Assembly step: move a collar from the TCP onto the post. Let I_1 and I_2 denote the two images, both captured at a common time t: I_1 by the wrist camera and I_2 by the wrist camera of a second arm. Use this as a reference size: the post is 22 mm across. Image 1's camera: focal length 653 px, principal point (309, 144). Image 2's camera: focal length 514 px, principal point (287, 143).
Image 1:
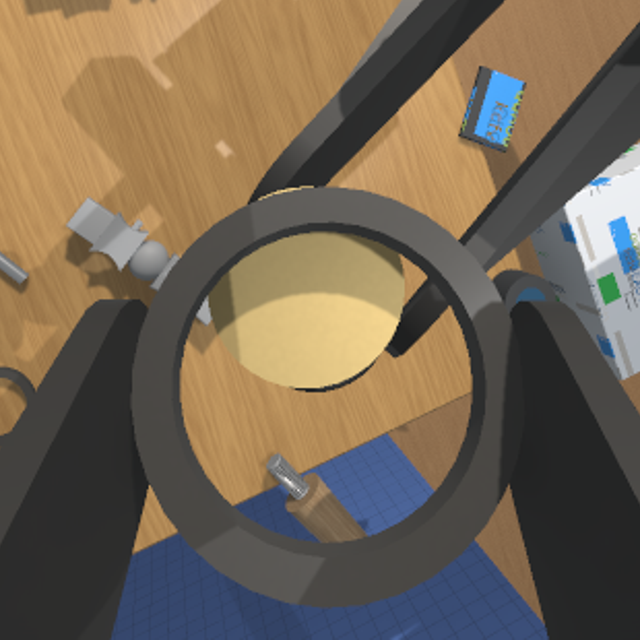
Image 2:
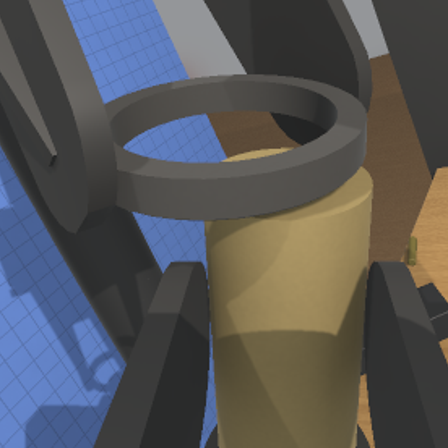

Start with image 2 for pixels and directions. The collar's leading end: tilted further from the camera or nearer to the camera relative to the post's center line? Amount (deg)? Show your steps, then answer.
If it were straight, the collar would be seen about 69° from end-on
It's seen about 66° from end-on
Its back end leans 69 - 66 = 3° nearer to the camera, so its leading end points further from the camera
Answer: 3 degrees further
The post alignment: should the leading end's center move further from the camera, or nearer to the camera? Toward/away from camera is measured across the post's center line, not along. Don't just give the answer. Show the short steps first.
Leading end at (228, 148), post at (287, 178)
Gap along the axis ≈ 2.1 mm
Pushed straight on, it lands at (228, 162)
Its miss has a component of 18.3 px further from the camera
Scale that way ≈ 2.97 px/mm
Offset = 18.3 / 2.97 = 6.2 mm
Answer: Nearer
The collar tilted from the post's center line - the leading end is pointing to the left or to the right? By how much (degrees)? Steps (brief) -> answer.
Leading end at (228, 148)
10 mm back along its center line: (222, 79)
If it were straight, that would be at (225, 77)
The difference has a component of 2.4 px to the left
At about 7.66 px/mm, that's 2.4 / 7.66 = 0.3 mm
Its back end leans asin(0.3 / 10) = 2° that way, so its leading end points to the right
Answer: 2 degrees right
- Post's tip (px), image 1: (305, 283)
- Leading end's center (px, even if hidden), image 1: (326, 376)
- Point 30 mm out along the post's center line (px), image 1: (290, 238)
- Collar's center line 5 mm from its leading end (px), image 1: (329, 376)
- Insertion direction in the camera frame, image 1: [0.03, 0.30, 0.95]
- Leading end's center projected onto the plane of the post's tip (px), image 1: (326, 375)
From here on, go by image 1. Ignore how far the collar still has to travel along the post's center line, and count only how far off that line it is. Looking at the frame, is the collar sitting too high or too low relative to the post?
Too low
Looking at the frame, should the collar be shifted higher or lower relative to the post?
Higher
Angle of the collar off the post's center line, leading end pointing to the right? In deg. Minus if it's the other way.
-3
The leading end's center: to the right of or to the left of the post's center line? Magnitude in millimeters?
2.3 mm right
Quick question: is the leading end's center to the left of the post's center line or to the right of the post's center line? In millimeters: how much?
2.3 mm right
